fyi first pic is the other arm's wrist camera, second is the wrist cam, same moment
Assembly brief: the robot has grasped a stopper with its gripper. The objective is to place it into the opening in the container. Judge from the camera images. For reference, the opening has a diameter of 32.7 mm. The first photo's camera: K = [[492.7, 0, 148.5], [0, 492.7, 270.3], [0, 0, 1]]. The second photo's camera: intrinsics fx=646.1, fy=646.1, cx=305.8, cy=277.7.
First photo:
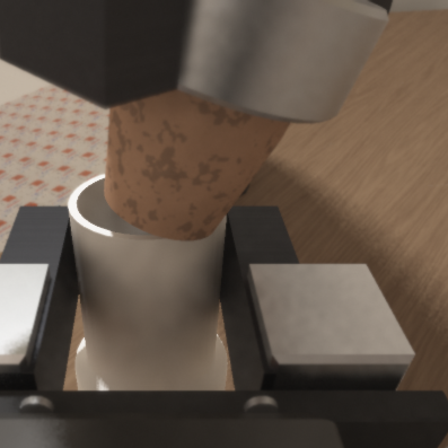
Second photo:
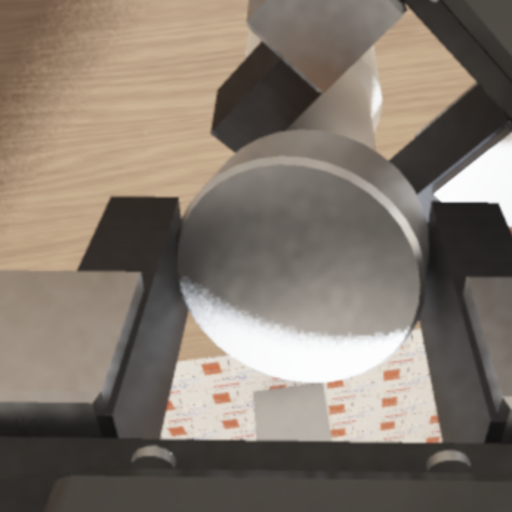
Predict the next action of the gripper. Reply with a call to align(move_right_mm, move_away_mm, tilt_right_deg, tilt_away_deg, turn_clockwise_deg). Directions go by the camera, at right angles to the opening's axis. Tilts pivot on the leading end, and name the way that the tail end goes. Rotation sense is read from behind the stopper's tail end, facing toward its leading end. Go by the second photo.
align(-6.5, 10.3, 11, 15, 0)
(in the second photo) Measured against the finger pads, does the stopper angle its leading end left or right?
right
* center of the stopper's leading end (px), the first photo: (161, 205)
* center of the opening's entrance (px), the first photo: (147, 198)
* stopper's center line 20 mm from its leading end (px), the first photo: (195, 112)
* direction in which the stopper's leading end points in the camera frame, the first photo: [-0.29, 0.76, 0.58]
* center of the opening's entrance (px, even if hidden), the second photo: (309, 211)
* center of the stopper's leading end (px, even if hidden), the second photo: (336, 187)
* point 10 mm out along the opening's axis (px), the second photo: (309, 237)
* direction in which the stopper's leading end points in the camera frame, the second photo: [0.20, -0.49, 0.85]
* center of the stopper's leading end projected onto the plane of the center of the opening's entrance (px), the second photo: (335, 176)
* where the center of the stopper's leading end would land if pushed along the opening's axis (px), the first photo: (161, 224)
